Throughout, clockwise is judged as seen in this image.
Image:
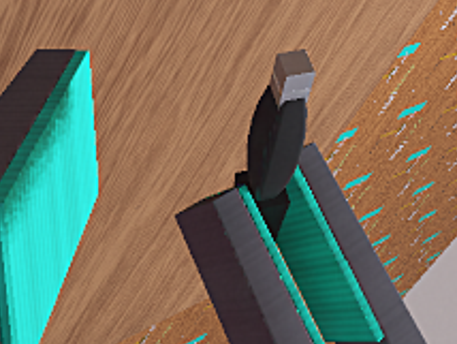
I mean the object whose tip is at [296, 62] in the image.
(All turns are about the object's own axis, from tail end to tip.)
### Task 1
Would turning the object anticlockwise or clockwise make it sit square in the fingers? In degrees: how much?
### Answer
Anticlockwise, 19°
